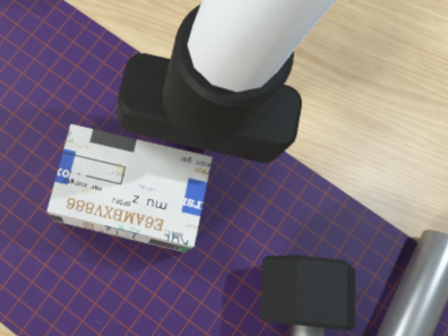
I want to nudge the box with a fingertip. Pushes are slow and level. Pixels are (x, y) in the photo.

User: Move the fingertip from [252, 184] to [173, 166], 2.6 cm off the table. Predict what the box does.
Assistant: It slides, and turns counterclockwise by about 15° (seen from above).
